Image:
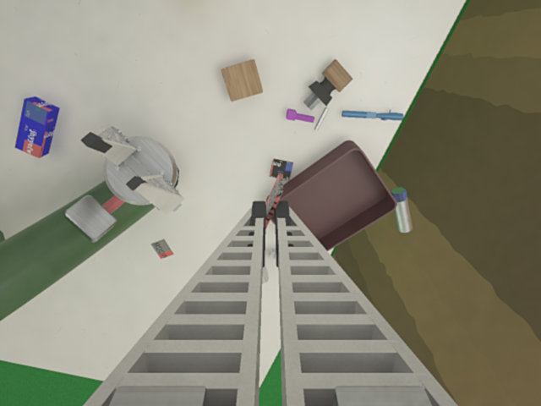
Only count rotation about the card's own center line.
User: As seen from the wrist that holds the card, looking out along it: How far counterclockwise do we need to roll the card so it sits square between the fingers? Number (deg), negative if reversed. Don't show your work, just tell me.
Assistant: +22
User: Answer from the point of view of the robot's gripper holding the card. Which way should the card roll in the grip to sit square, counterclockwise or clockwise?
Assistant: counterclockwise
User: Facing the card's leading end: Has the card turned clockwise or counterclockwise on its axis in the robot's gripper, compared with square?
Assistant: counterclockwise
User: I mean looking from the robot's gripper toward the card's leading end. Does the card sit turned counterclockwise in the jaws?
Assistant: no
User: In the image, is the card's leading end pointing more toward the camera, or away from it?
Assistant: away
